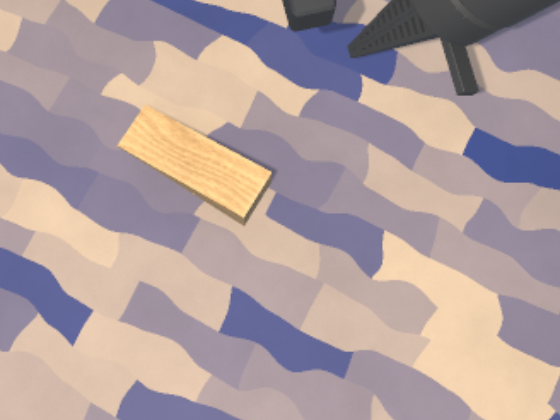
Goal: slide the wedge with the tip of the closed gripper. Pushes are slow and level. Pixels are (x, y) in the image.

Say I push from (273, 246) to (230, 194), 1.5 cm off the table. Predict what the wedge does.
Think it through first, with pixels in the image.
In the image, it goes mostly up.
The center of mass is at (210, 172).
The push's line passes through the center of mass.
Pushing up, through the center of mass, slides it with almost no turn.
Answer: It slides along with almost no turn.
